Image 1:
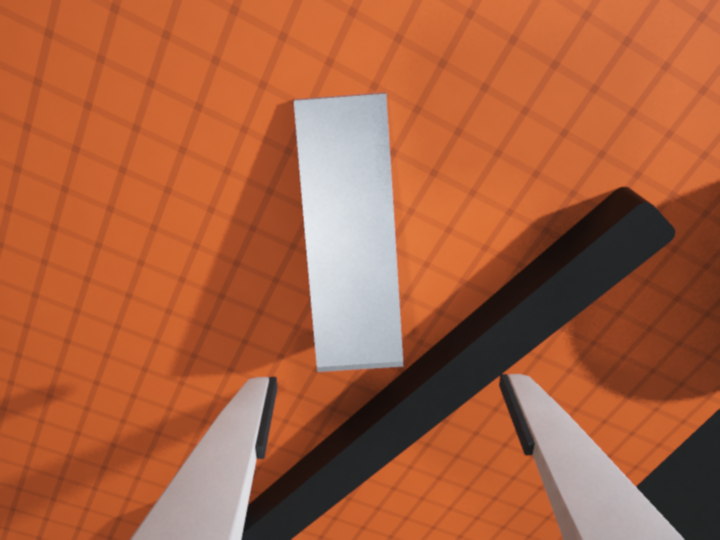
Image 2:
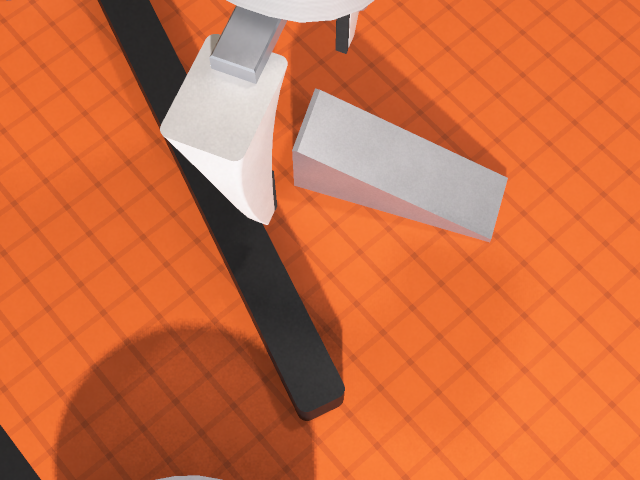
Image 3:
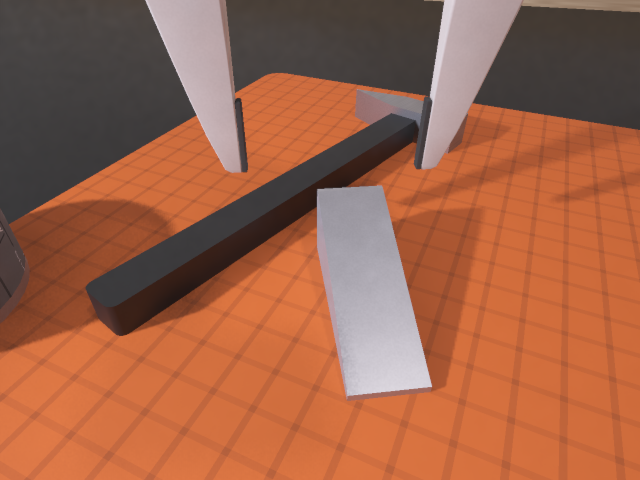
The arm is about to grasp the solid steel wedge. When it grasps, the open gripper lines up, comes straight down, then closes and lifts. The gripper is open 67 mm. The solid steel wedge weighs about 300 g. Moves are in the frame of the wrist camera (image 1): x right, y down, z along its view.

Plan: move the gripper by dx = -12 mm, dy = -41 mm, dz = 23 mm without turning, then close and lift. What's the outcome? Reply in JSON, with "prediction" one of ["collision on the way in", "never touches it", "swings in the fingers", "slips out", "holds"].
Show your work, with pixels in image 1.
Open fingertips: [251, 249] and [446, 247]
Their height above the table: 3 mm
Way in: clear.
The fingers overlap it by 19 mm from their tips.
Width at the pads: 27 mm
Once gripped, the pads press on it head-on.
Weight: about 300 g
Center of mass: [353, 261], 1 mm horizontally from the middle of where it's gripped
The pads can hold that.
Answer: {"prediction": "holds"}

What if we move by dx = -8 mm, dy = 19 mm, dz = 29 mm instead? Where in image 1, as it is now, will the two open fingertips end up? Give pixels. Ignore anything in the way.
[267, 417] and [455, 415]

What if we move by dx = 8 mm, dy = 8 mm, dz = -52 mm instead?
[280, 474] and [604, 470]

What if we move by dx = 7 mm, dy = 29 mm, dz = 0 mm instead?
[299, 477] and [520, 474]

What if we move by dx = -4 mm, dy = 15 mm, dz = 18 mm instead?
[273, 414] and [473, 412]

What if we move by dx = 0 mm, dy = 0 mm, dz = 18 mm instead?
[285, 370] and [485, 368]

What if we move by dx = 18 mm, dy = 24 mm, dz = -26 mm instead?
[333, 499] and [597, 495]

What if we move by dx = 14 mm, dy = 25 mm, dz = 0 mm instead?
[324, 465] and [546, 462]
